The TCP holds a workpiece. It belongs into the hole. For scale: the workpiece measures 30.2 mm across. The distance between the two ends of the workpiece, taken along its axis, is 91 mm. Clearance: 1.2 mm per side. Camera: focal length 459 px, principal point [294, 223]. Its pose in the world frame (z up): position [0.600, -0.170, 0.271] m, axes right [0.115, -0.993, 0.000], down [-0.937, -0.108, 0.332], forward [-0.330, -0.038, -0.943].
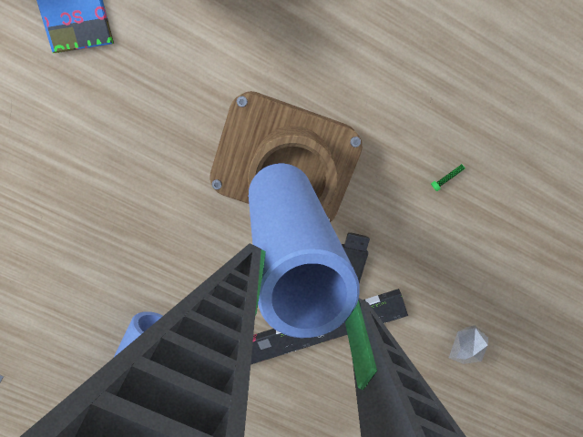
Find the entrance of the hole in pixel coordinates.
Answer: [292, 180]
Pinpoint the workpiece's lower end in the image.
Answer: [280, 194]
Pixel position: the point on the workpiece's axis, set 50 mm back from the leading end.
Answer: [293, 238]
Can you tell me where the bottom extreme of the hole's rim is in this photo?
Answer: [292, 212]
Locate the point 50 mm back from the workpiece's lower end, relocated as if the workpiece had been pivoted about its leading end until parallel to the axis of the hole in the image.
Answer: [276, 231]
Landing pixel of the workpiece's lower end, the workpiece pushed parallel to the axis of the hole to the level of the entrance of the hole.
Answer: [280, 190]
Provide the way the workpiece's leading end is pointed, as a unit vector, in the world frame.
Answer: [0.05, 0.13, -0.99]
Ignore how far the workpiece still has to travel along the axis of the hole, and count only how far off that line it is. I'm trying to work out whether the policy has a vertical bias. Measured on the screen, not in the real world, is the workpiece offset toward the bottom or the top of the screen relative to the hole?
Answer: Bottom
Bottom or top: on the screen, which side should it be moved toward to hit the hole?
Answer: top
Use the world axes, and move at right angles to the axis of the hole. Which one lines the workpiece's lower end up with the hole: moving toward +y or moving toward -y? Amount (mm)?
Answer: -y, 5.2 mm
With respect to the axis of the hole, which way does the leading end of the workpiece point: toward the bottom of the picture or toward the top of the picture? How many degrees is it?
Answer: up, 3°
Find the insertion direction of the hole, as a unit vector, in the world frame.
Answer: [0.00, 0.00, -1.00]
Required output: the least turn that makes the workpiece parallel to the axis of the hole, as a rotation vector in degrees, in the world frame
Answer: [-7, 3, 0]
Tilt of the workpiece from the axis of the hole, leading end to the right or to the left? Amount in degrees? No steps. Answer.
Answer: left, 7°
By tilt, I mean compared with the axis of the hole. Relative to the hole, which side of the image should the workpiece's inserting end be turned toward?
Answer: Right
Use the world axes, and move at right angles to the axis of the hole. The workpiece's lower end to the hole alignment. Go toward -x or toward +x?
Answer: +x
